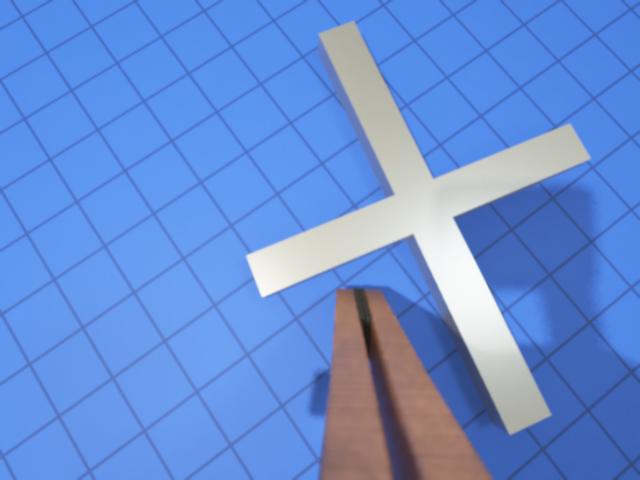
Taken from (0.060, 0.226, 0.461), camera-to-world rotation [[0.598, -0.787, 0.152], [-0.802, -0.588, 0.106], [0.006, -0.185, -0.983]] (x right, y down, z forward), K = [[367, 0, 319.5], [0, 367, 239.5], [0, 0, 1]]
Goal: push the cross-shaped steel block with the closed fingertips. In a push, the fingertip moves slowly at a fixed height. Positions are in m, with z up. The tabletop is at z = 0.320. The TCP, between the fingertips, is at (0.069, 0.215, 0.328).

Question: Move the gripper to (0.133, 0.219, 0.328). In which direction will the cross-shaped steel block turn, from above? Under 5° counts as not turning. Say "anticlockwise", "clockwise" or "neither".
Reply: neither

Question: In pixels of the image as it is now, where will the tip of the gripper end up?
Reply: (445, 167)

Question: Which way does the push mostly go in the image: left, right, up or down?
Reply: up

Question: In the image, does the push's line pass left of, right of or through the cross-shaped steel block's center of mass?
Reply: Through it
